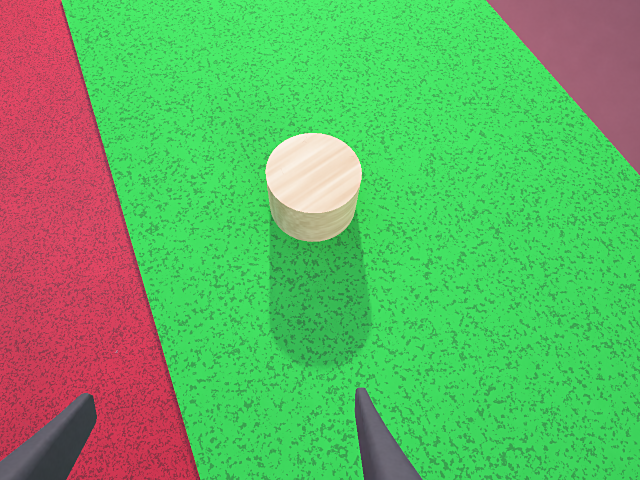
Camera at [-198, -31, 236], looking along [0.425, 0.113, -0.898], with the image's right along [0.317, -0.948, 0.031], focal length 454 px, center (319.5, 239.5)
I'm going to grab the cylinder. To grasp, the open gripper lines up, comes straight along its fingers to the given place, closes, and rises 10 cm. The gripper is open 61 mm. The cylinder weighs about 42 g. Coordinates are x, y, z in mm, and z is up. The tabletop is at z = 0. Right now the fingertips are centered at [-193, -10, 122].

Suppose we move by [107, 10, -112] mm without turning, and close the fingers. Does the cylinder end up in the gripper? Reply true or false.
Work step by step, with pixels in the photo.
Open fingertips: [263, 230] and [372, 229]
Their height above the table: 11 mm
Way in: clear.
The fingers overlap it by 7 mm from their tips.
They meet a corner or a slope.
That's too steep for friction to hold.
Answer: false

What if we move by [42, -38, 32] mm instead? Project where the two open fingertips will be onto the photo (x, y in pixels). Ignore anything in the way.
[309, 243] and [605, 240]

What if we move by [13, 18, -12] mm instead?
[80, 342] and [303, 338]
